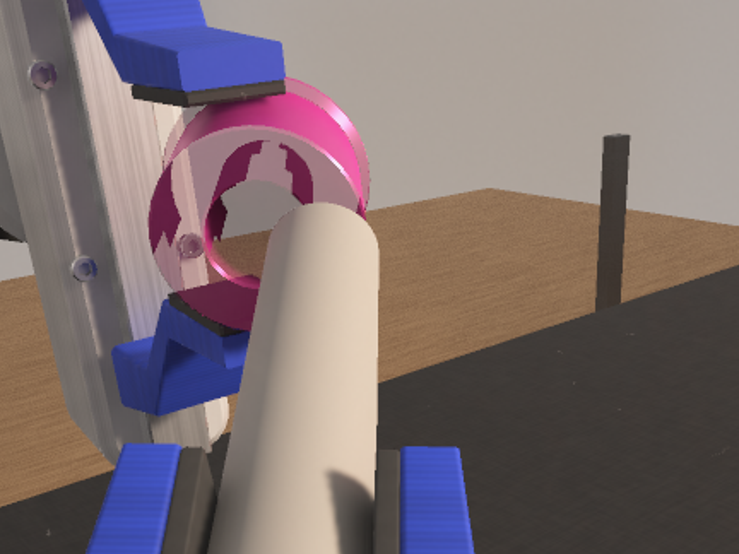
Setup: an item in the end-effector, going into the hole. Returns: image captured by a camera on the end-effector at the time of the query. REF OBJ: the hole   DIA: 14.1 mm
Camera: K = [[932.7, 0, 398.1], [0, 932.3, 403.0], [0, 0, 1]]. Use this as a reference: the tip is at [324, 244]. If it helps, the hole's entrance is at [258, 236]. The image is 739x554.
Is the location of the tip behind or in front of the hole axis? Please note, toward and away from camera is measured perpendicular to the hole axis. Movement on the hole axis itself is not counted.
In front
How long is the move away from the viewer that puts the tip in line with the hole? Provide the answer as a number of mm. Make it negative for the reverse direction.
1.9
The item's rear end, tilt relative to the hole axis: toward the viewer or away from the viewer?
Away
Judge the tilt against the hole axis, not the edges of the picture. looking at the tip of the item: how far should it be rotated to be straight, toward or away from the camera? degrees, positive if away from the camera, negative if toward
+10°
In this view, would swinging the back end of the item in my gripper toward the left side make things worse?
Yes
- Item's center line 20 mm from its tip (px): [314, 337]
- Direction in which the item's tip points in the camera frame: [-0.01, -0.63, 0.77]
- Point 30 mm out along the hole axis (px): [242, 336]
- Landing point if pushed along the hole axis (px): [324, 227]
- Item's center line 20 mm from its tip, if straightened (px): [325, 311]
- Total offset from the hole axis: 8.6 mm
